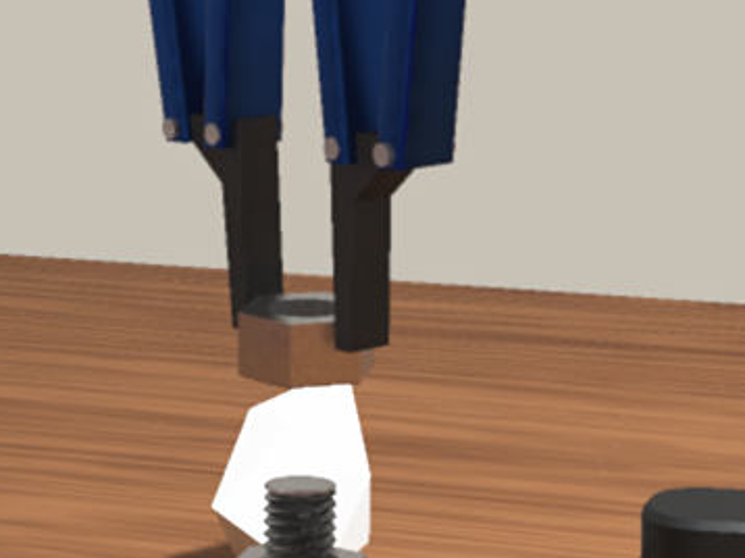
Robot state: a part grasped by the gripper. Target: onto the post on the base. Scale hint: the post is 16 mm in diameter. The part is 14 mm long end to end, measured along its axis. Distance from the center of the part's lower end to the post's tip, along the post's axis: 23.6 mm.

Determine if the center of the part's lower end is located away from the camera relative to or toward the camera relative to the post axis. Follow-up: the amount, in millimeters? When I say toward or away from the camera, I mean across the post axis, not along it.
0.8 mm toward
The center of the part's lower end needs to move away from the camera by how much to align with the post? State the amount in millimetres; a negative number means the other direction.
0.8
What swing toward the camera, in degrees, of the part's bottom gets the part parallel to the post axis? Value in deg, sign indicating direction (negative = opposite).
5
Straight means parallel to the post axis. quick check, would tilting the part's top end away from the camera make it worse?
no
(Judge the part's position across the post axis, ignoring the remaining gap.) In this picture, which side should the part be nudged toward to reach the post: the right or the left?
It should be nudged toward the left.
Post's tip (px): (300, 482)
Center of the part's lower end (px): (306, 371)
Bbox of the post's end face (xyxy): [265, 474, 334, 490]
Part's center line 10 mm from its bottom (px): (307, 324)
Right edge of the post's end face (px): (334, 482)
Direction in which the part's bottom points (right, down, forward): [-0.01, 0.98, 0.18]
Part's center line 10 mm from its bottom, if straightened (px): (307, 324)
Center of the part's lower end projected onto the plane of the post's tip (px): (306, 483)
